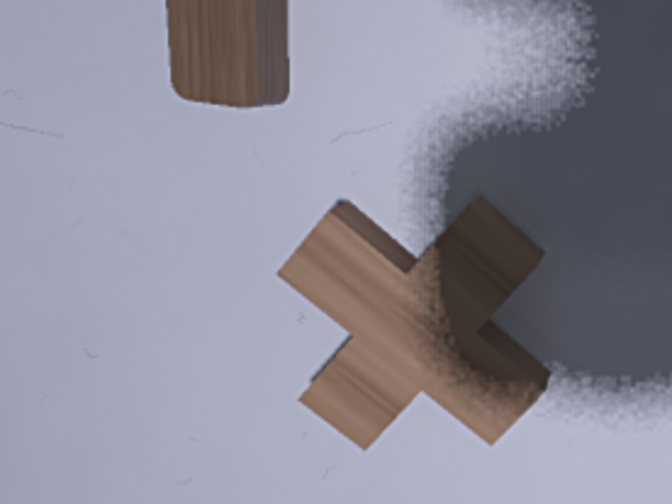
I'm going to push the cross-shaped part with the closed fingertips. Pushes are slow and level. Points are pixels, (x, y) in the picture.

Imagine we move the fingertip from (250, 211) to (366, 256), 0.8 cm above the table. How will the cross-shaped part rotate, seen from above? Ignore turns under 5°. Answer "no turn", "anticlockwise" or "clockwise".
clockwise
